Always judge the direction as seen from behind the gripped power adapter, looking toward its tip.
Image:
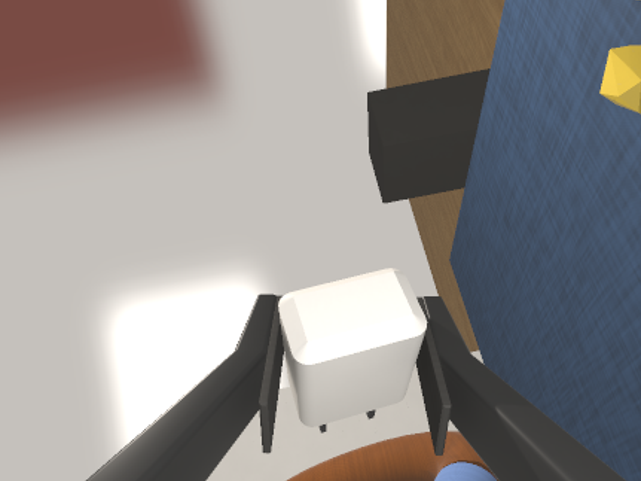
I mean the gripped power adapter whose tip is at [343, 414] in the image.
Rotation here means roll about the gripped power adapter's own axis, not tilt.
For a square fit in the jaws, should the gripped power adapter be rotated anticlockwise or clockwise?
Clockwise

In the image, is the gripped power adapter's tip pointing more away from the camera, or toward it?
Away
